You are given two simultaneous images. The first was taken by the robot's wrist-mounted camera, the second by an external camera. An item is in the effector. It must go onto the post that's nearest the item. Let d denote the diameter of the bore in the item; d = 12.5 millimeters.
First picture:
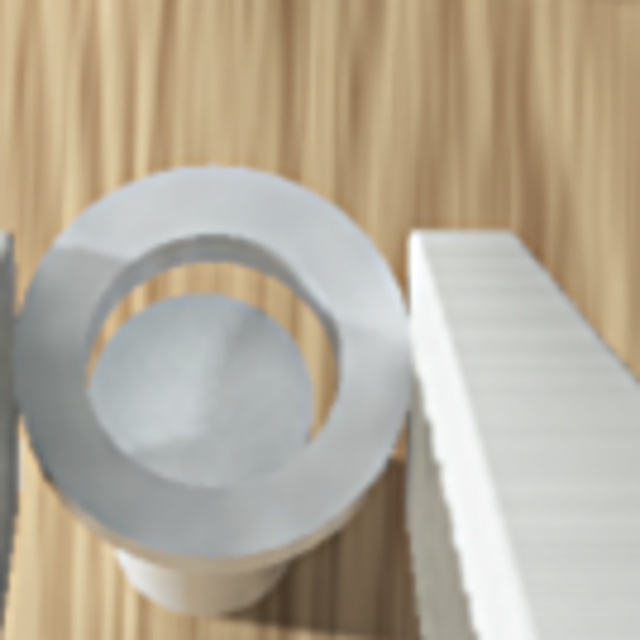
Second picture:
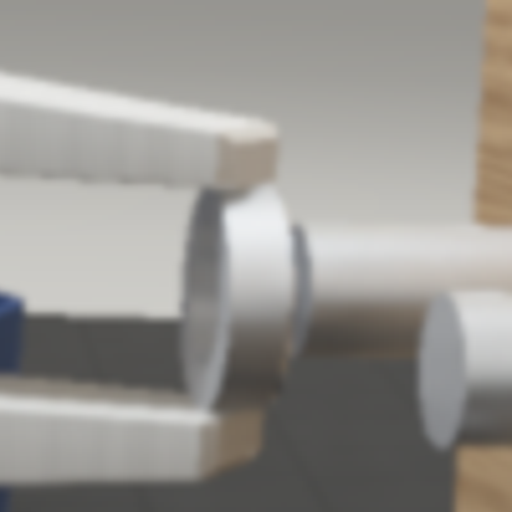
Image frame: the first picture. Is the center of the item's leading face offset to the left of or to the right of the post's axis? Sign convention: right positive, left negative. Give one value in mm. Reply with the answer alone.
0.6
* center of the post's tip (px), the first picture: (200, 401)
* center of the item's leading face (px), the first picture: (212, 383)
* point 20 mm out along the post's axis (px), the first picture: (197, 299)
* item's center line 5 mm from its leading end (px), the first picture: (212, 361)
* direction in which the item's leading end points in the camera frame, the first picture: [-0.01, 0.21, 0.98]
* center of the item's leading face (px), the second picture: (266, 296)
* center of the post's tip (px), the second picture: (294, 289)
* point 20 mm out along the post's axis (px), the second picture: (70, 287)
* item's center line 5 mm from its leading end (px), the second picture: (211, 296)
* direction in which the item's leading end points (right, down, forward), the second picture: [0.95, 0.08, 0.31]
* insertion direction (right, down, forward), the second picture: [0.94, 0.09, 0.33]
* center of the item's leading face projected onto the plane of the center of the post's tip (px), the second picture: (295, 297)
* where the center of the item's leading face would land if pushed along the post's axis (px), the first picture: (212, 394)
